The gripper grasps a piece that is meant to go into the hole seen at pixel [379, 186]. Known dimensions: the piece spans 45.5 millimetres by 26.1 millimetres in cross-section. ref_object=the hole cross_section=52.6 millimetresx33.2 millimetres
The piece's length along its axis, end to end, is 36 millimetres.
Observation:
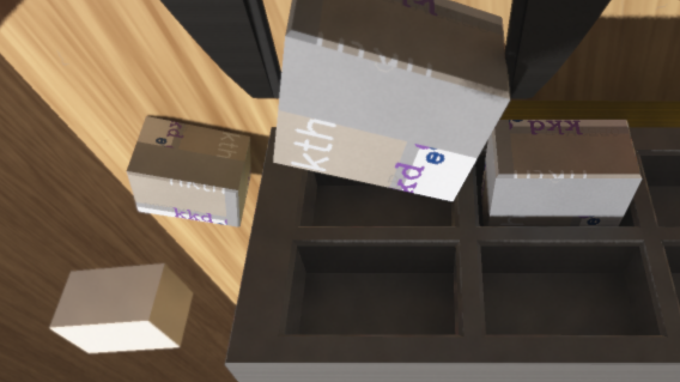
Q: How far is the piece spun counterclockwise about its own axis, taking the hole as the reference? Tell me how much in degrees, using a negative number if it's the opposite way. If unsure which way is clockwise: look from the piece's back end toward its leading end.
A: 0
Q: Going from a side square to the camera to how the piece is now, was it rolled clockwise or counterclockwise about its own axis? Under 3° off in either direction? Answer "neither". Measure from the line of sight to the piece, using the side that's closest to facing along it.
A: Counterclockwise
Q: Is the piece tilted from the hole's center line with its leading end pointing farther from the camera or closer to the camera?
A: Farther
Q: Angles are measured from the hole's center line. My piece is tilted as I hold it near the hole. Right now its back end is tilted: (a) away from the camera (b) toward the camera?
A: b
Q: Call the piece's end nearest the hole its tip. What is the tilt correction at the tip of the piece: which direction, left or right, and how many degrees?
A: Right, 17°
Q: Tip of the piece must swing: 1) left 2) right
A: 2
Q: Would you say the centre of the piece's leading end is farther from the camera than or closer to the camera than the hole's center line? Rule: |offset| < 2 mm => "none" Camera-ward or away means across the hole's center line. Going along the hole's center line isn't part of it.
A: Closer
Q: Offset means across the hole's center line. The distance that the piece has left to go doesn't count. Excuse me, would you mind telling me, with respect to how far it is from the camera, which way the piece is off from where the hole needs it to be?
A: Too near the camera
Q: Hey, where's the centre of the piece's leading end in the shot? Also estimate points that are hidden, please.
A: (369, 146)
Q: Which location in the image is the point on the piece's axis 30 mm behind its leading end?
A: (399, 46)
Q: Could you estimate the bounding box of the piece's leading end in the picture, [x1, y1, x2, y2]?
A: [277, 92, 448, 200]
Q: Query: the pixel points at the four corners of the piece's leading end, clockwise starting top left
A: (289, 92), (447, 132), (448, 200), (277, 162)
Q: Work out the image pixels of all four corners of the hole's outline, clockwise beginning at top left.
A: (309, 152), (452, 152), (455, 223), (299, 223)
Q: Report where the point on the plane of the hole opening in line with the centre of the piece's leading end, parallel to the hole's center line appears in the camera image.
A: (380, 243)
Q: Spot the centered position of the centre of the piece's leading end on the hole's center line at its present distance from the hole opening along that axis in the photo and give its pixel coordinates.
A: (368, 83)
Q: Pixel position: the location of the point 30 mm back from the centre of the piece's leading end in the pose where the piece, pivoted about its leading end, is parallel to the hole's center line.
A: (356, 36)
